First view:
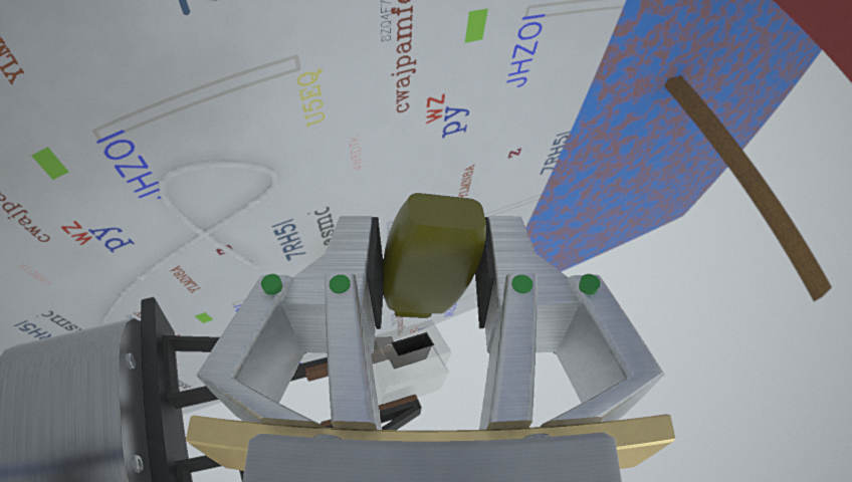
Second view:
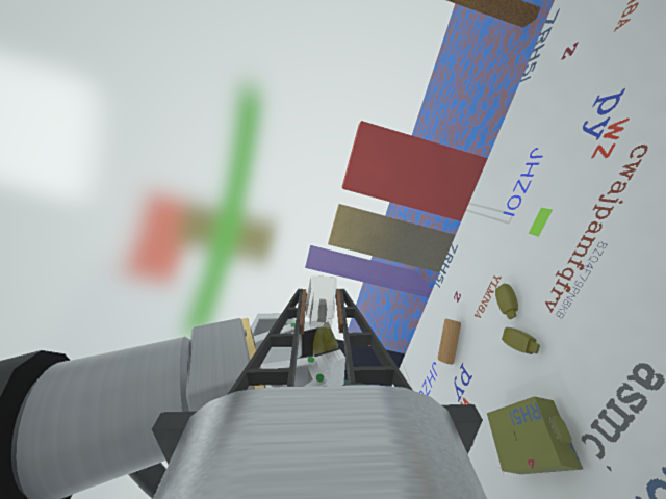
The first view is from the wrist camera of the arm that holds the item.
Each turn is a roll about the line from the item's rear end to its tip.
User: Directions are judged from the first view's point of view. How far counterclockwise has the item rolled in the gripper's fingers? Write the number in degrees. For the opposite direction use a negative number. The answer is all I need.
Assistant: 4
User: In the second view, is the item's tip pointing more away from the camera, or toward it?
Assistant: Toward
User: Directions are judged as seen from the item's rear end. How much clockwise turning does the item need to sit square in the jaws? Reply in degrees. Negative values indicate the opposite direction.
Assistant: 4
